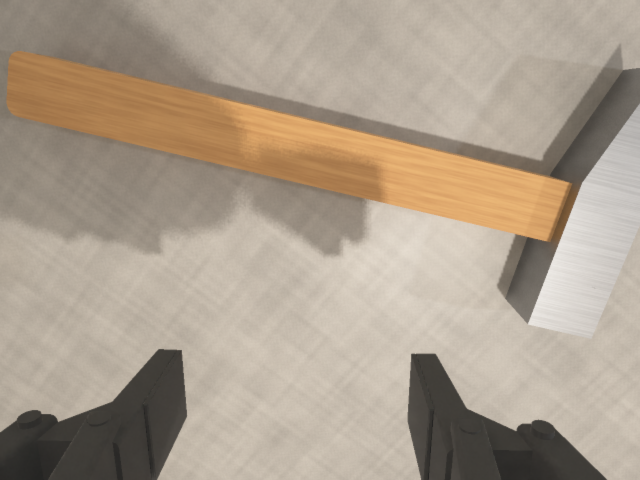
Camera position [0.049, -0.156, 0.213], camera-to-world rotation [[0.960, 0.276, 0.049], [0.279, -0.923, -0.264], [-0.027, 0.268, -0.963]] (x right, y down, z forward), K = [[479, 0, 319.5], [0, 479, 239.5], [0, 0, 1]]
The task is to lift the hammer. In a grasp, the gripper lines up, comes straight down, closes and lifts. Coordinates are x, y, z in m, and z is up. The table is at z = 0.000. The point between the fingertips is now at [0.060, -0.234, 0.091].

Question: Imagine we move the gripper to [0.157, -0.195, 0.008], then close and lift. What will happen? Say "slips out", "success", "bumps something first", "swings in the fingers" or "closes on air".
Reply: success

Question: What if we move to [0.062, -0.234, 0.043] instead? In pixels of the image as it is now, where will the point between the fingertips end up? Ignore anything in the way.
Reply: [308, 317]

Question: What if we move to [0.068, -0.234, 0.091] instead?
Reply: [321, 392]
